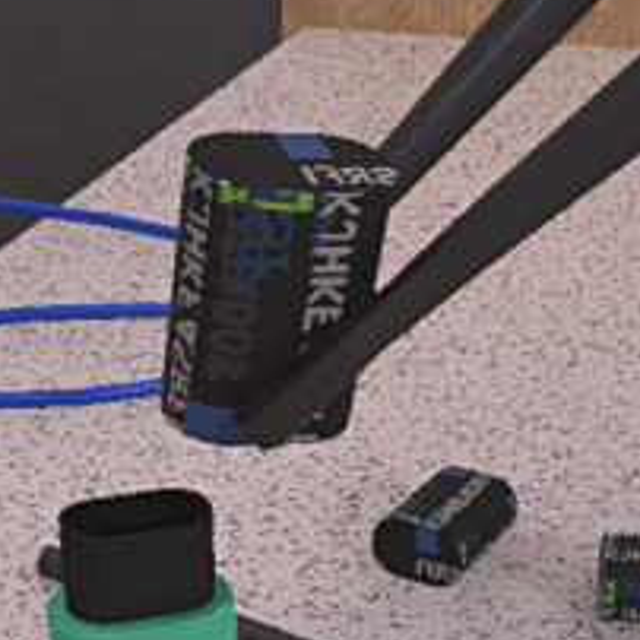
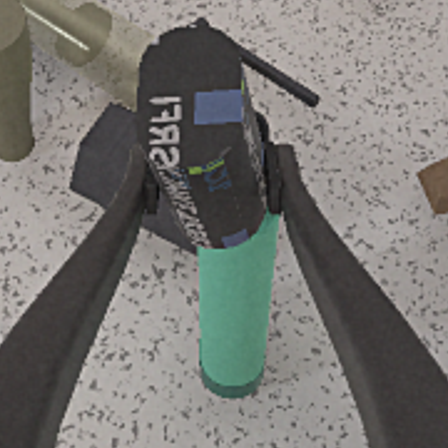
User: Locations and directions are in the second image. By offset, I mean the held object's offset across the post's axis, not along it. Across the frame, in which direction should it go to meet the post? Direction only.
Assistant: right

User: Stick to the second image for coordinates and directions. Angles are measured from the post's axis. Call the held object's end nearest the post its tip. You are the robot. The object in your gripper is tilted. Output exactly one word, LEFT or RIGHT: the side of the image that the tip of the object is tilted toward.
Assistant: RIGHT

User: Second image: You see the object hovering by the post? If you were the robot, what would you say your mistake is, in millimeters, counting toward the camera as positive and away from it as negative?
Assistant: +15 mm

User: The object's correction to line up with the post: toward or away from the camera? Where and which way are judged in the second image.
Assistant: Away

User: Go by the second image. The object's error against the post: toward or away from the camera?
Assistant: Toward

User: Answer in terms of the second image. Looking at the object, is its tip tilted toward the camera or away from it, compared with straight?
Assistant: away

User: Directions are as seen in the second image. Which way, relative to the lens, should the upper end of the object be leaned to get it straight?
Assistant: Away from the lens
